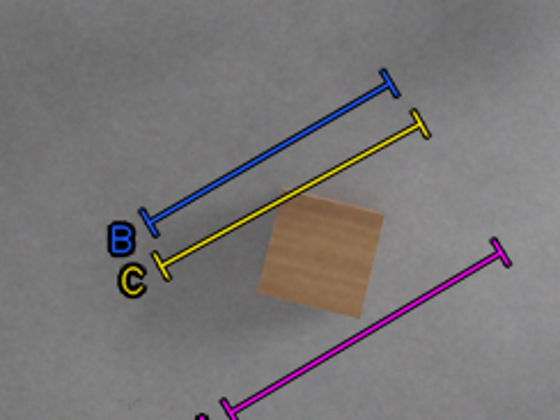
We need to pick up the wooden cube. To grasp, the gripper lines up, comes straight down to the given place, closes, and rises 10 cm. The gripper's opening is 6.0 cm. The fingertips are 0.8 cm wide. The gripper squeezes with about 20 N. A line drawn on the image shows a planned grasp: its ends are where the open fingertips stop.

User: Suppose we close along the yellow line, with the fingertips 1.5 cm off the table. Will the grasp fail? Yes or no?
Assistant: Yes
